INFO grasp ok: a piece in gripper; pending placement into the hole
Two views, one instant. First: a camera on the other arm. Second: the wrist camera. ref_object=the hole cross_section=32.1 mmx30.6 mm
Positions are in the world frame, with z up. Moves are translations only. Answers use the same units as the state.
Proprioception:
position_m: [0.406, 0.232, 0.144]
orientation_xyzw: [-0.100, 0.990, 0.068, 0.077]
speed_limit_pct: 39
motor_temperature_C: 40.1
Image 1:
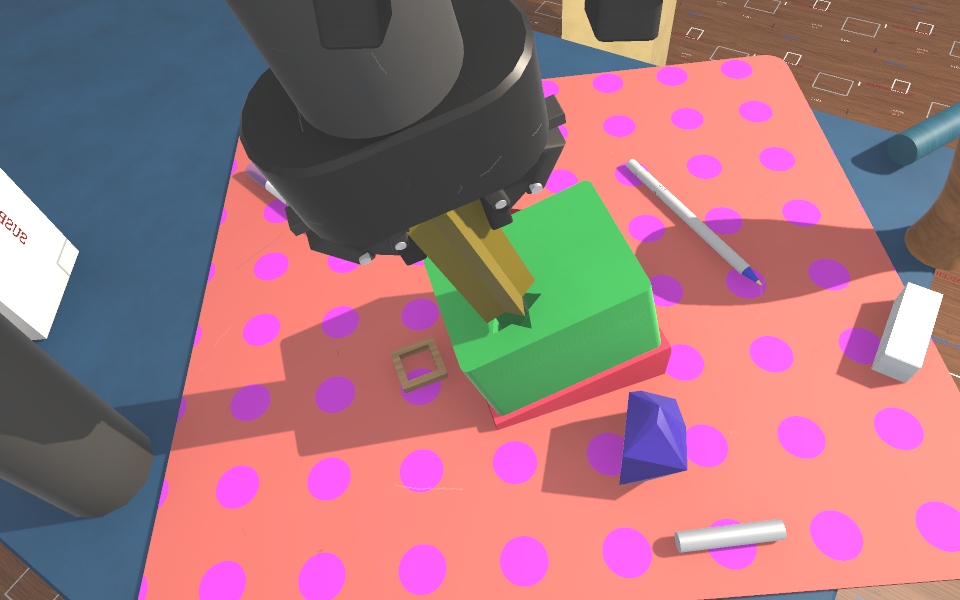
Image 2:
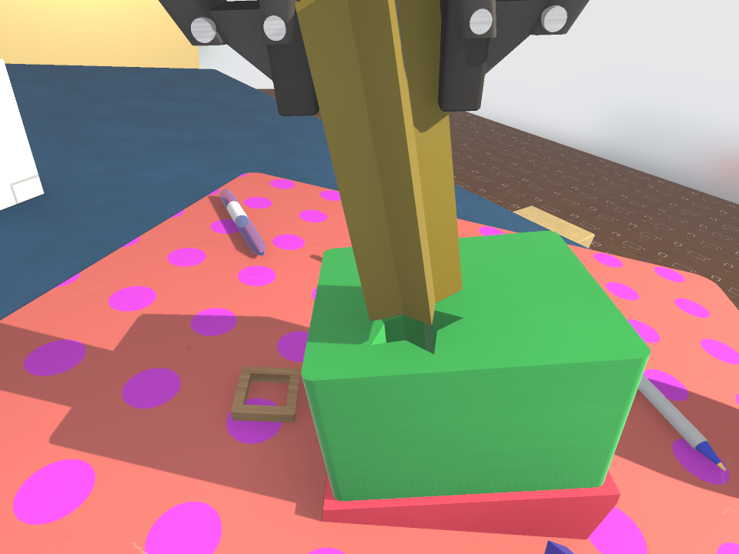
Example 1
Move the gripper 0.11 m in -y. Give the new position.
[0.406, 0.122, 0.144]
